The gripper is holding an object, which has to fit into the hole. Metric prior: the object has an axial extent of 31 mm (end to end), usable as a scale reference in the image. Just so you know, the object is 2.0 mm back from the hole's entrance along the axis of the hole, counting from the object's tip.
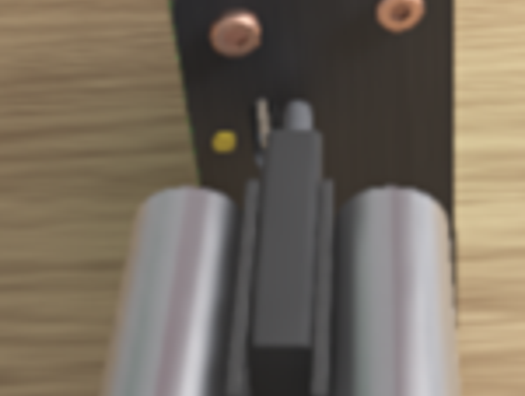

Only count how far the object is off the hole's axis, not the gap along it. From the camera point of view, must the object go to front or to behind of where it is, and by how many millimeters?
To behind, 0.8 mm
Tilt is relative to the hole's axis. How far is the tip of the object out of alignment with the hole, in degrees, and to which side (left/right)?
11 degrees, right
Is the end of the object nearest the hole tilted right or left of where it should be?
right
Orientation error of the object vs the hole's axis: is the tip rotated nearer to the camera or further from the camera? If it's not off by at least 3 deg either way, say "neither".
neither
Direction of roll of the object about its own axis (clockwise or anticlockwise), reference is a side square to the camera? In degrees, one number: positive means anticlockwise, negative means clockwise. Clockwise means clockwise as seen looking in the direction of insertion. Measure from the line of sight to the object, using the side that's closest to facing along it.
4
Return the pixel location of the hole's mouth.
(265, 133)
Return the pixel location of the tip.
(298, 133)
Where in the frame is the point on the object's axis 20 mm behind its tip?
(289, 290)
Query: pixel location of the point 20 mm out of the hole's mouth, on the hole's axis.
(297, 280)
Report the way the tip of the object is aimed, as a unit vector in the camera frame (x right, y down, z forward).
[0.00, -0.61, 0.79]
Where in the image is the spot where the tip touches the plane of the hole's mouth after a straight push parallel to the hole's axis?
(295, 120)
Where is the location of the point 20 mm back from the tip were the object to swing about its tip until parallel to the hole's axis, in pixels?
(335, 282)
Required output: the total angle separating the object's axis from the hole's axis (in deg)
11
